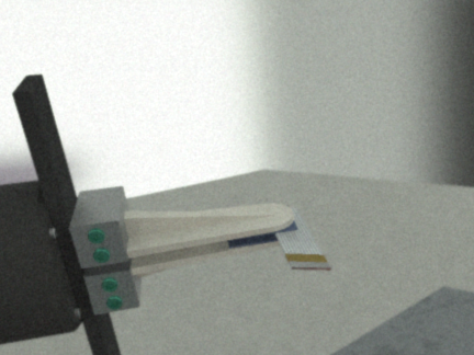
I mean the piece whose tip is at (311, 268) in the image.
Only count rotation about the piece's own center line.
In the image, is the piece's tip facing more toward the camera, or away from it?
Toward

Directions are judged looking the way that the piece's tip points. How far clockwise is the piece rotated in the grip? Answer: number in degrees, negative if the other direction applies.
-14

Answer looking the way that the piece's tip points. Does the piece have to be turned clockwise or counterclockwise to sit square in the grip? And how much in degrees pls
14° clockwise

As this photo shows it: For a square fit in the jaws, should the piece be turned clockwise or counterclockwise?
Counterclockwise

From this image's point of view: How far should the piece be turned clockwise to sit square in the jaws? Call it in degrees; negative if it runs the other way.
-14
